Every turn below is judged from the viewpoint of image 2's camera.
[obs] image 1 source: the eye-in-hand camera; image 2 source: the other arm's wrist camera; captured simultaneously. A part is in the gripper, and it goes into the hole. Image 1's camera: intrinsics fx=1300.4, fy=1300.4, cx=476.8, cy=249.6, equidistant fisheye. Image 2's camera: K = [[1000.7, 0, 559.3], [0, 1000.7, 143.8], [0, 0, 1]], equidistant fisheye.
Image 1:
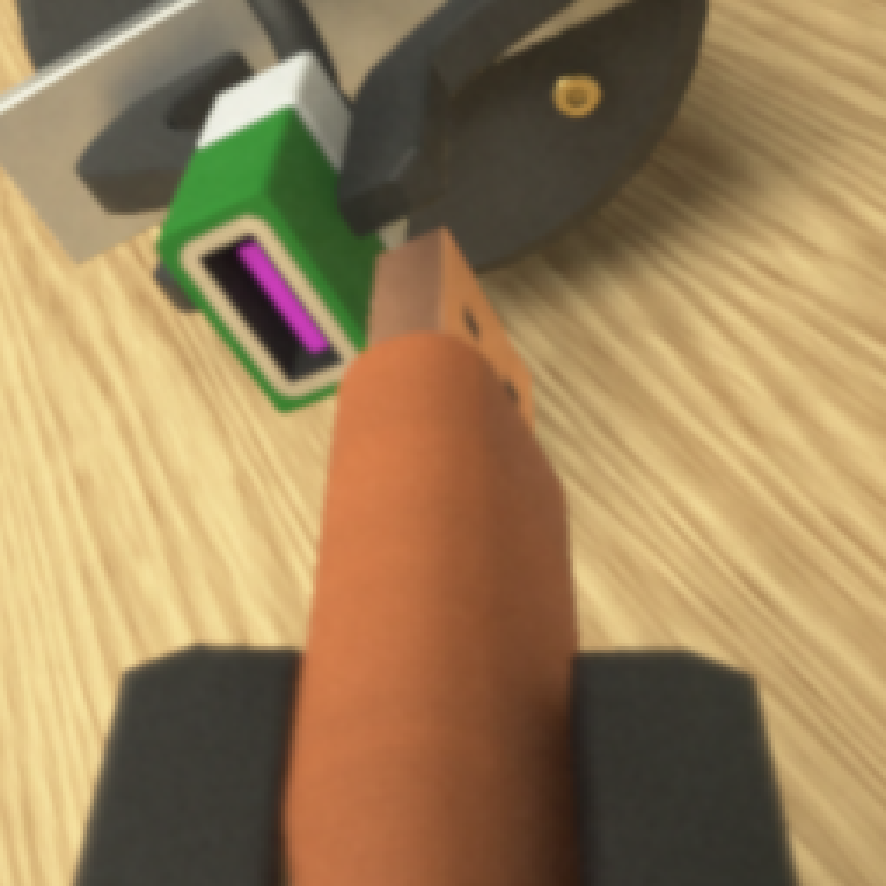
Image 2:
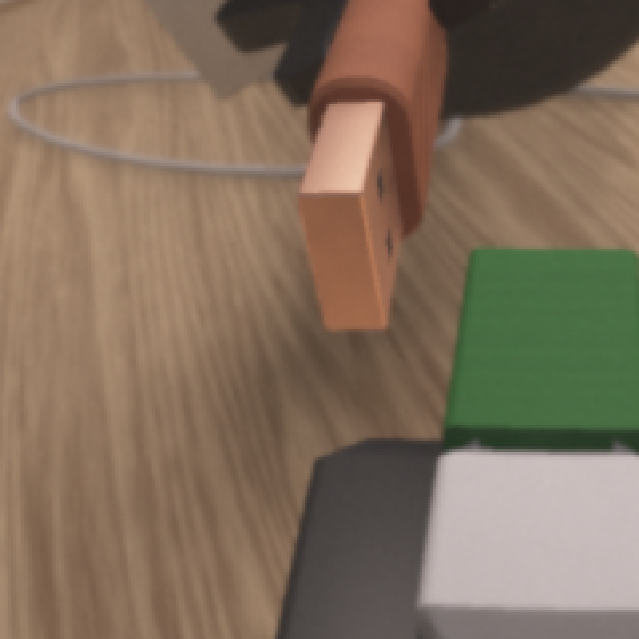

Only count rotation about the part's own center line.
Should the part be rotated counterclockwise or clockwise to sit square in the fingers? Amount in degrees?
Counterclockwise, 27°
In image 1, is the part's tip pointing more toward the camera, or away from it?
Away
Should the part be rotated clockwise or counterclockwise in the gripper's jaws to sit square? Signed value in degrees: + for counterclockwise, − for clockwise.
27
